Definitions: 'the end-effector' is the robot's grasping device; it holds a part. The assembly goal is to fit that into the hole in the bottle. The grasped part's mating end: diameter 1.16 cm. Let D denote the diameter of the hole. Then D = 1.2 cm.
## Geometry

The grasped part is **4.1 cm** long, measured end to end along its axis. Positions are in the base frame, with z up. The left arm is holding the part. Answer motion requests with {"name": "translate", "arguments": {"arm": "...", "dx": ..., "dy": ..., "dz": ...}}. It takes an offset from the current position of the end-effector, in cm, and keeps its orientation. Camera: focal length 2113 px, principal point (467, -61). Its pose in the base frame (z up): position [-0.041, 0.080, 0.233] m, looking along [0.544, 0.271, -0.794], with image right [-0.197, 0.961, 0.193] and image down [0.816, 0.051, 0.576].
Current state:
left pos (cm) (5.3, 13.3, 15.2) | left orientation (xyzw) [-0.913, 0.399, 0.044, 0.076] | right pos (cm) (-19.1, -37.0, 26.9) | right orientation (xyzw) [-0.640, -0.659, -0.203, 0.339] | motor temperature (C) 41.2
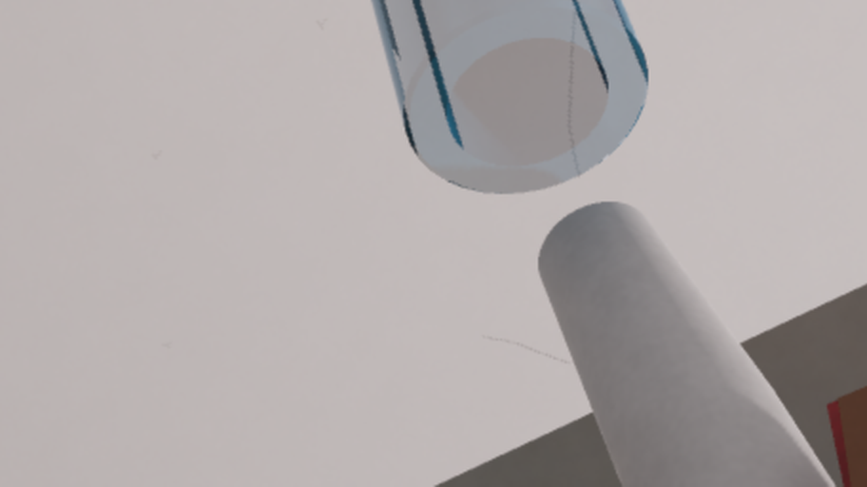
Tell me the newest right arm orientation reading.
[-0.640, -0.659, -0.203, 0.339]
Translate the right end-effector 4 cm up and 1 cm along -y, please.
{"name": "translate", "arguments": {"arm": "right", "dx": 0.0, "dy": -1.0, "dz": 4.0}}
